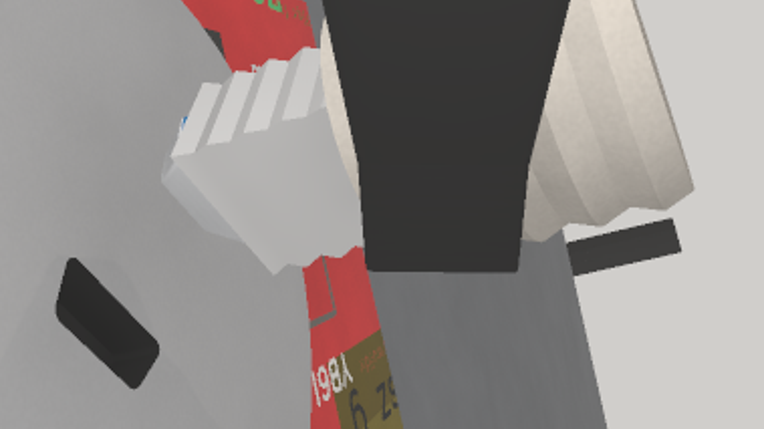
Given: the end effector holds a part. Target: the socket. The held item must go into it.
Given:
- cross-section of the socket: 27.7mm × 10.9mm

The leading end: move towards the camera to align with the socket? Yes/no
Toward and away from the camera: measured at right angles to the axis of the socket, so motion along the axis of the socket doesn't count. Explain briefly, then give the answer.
Leading end at (189, 195), socket at (108, 328)
Gap along the axis ≈ 17.5 mm
Pushed straight in, it lands at (105, 218)
Its miss has a component of 18.9 px away from the camera
Scale that way ≈ 3.88 px/mm
Offset = 18.9 / 3.88 = 4.9 mm
So: yes
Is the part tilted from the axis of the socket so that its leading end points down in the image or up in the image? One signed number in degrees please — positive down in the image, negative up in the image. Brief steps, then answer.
Leading end at (189, 195)
50 mm back along its center line: (449, 115)
If it were straight, that would be at (455, 120)
The difference has a component of 5.2 px up in the image
At about 6.19 px/mm, that's 5.2 / 6.19 = 0.8 mm
Its back end leans asin(0.8 / 50) = 1° that way, so its leading end points down in the image
So: 1
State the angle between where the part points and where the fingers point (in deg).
66°
